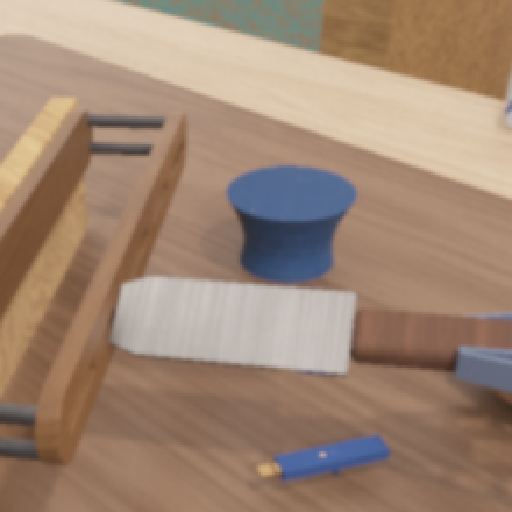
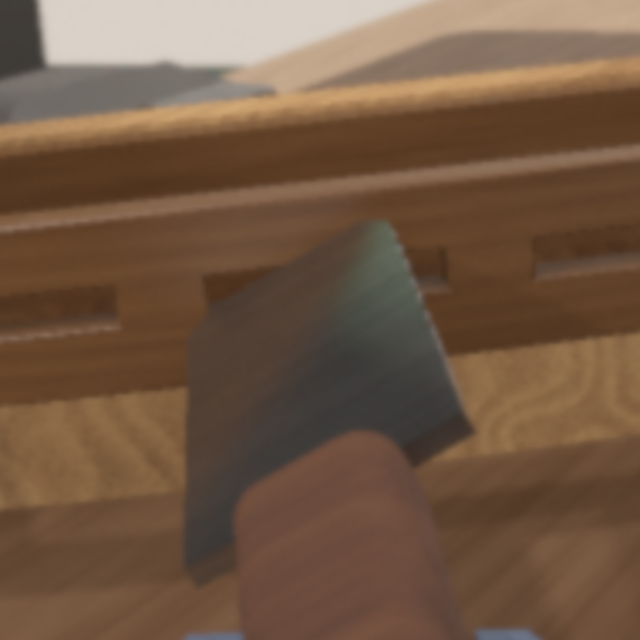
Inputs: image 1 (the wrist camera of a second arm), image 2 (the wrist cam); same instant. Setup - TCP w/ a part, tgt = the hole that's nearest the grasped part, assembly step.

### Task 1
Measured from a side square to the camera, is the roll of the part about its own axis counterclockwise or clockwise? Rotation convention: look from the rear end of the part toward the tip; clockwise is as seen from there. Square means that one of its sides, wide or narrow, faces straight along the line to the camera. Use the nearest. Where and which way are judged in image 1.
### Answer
clockwise

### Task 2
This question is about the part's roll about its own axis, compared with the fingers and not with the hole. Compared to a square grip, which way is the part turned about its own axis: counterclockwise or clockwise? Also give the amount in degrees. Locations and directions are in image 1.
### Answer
counterclockwise, 32°

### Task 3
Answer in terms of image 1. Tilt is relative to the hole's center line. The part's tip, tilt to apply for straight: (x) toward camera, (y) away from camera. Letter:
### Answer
x

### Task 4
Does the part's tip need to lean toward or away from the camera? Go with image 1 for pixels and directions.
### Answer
It needs to lean toward the camera.

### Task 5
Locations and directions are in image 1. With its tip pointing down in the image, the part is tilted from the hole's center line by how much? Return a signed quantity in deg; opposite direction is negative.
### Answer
-1

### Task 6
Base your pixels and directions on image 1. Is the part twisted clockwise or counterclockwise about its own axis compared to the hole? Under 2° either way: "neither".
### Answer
counterclockwise

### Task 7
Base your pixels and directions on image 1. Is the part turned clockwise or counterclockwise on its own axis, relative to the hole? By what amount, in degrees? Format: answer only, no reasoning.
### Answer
counterclockwise, 26°

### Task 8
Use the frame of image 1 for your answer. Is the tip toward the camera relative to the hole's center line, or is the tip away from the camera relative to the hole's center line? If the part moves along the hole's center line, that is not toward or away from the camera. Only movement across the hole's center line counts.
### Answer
toward

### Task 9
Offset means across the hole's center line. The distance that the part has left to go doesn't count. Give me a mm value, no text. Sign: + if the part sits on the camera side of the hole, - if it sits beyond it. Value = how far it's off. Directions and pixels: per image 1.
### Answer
5

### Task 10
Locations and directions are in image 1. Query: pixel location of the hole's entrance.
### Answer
(114, 313)

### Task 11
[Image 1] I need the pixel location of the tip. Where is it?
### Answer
(116, 313)

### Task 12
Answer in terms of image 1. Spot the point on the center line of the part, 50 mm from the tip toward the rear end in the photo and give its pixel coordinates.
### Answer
(288, 329)

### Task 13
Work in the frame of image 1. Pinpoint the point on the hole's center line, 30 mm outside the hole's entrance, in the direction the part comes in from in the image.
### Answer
(214, 320)

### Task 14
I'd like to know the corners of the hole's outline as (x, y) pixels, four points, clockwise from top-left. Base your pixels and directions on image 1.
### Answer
(123, 282), (124, 296), (104, 347), (103, 333)

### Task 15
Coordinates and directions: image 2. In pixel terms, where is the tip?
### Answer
(288, 267)

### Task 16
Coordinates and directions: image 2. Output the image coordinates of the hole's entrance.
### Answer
(328, 282)

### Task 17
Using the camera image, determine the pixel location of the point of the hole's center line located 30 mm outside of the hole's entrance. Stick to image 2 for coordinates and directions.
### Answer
(359, 365)

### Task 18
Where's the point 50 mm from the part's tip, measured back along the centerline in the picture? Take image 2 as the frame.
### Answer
(315, 423)

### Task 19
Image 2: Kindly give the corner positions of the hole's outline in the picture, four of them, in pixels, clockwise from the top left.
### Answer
(204, 276), (447, 248), (449, 289), (208, 316)

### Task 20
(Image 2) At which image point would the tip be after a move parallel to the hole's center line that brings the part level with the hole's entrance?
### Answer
(287, 263)

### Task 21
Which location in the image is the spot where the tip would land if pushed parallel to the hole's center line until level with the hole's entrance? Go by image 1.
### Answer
(110, 313)

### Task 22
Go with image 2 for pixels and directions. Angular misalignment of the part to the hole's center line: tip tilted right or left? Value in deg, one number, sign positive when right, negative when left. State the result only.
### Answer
+2

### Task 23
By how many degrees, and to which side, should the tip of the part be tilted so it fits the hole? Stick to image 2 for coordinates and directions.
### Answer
2° to the left

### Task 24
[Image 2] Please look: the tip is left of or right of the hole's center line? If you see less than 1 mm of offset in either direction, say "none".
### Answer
left

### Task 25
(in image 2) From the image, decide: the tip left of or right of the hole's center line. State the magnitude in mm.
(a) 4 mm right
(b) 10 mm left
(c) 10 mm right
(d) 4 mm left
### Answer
d
